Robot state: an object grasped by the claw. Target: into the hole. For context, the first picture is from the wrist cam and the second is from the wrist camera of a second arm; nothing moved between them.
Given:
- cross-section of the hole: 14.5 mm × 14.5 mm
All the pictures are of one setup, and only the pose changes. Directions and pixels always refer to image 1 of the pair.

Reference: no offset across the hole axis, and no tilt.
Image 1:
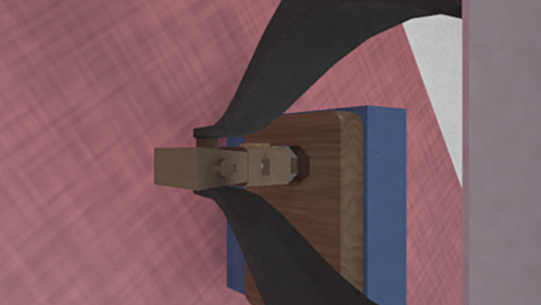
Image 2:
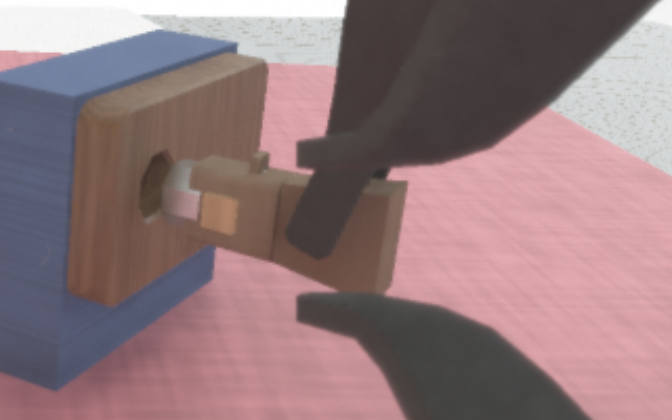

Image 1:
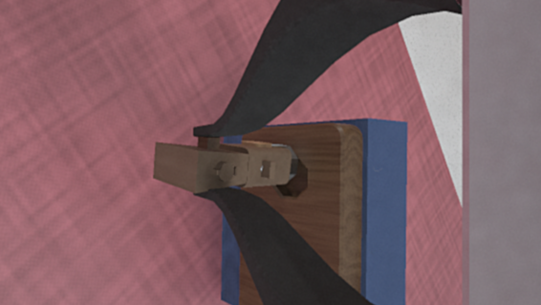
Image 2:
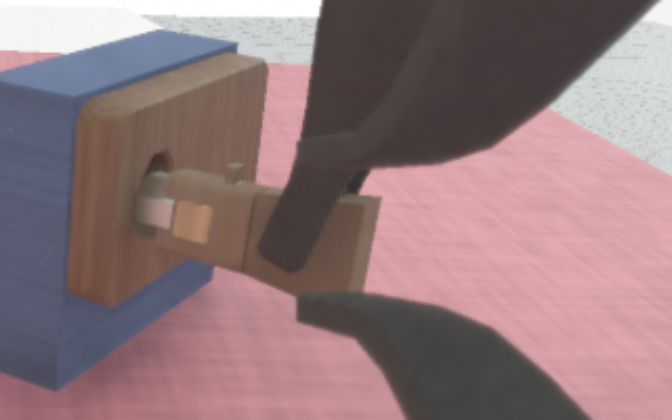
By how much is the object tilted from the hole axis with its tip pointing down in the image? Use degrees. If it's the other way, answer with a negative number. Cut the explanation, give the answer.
-1
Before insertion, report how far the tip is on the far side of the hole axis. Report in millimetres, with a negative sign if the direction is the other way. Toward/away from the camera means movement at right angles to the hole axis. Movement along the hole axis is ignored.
2.2
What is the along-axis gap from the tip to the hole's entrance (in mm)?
0.3 mm

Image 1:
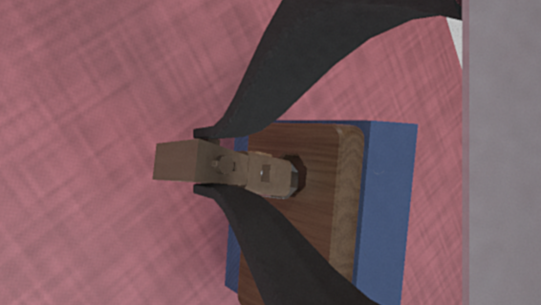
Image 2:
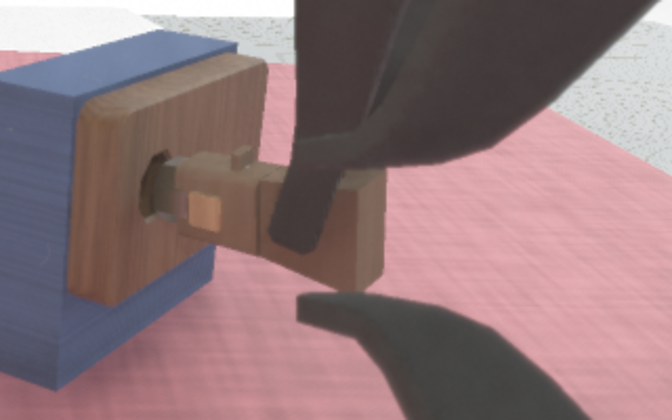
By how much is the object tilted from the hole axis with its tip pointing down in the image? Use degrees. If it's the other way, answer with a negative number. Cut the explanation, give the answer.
7
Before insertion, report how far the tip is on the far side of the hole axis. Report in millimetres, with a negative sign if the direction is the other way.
0.8
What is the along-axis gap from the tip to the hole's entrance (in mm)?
2.1 mm
